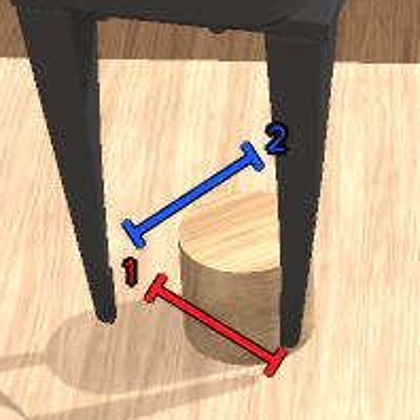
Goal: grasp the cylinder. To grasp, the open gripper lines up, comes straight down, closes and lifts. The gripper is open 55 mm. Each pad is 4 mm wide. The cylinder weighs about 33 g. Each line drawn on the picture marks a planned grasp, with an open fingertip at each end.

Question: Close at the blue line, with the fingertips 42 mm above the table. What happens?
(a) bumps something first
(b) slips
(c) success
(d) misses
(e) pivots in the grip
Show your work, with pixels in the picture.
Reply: Open fingertips: [133, 234] and [252, 156]
Way in: clear.
Between the pads: nothing. They close 4 mm short of it.
Answer: d
